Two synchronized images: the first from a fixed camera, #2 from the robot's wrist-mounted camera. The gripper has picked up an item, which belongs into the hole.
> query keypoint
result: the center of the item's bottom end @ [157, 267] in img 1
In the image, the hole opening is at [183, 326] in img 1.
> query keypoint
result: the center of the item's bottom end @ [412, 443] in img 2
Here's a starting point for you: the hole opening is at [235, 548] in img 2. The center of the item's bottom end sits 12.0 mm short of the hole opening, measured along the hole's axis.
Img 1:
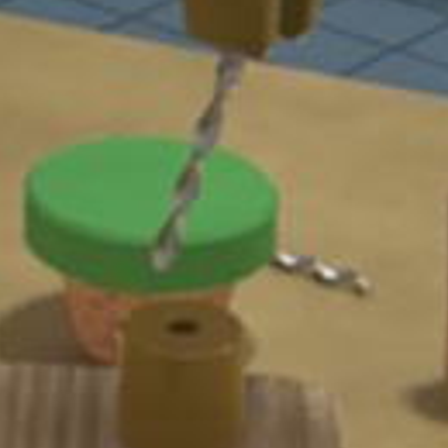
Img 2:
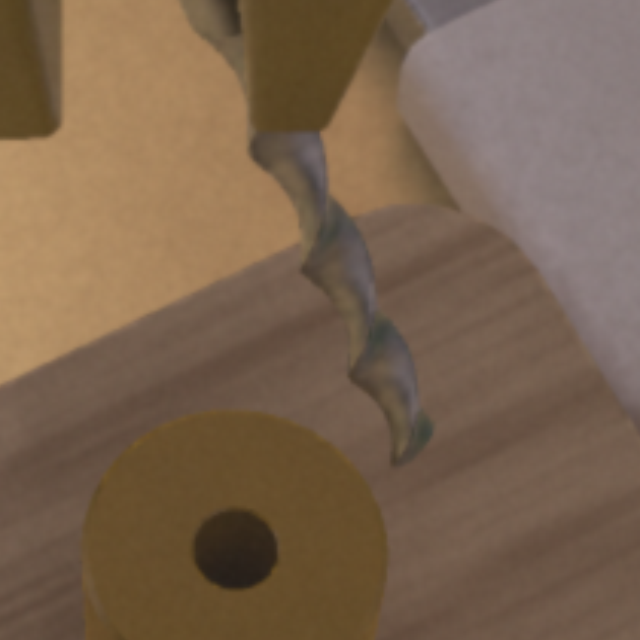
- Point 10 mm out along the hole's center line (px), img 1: [185, 256]

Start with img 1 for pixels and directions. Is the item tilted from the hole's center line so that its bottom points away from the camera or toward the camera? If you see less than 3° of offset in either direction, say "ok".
Toward

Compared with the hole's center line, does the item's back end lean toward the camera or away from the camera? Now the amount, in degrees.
Away, 12°
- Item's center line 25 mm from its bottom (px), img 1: [225, 83]
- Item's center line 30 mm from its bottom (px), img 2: [231, 21]
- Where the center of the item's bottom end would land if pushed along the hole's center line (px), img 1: [155, 351]
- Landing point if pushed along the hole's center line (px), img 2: [392, 540]
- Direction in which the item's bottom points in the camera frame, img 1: [-0.38, 0.88, 0.28]
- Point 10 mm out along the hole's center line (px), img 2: [241, 469]

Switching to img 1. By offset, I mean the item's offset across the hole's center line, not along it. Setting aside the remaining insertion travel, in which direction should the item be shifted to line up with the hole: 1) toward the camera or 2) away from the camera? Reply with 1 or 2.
2

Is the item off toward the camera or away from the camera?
toward the camera

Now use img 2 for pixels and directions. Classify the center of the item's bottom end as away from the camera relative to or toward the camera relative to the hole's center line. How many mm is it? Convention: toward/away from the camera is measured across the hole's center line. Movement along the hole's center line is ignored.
Away, 1.8 mm

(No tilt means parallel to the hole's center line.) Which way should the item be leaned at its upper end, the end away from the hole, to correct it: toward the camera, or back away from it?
Toward the camera

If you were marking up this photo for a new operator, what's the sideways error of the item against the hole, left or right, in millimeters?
Right, 8.2 mm

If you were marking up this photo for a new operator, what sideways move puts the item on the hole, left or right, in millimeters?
Left, 8.2 mm
